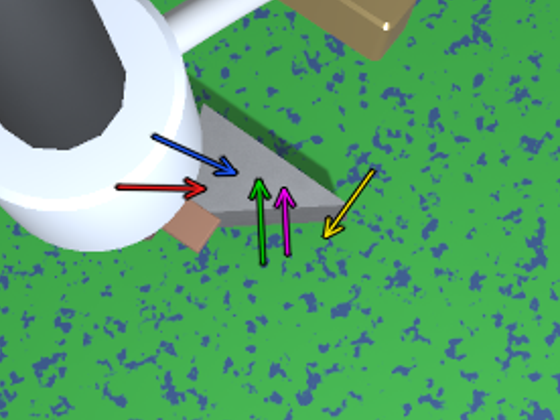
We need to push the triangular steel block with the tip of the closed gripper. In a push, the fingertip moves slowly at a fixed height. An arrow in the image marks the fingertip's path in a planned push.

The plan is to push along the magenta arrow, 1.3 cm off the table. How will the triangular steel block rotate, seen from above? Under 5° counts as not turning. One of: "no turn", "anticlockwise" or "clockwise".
anticlockwise
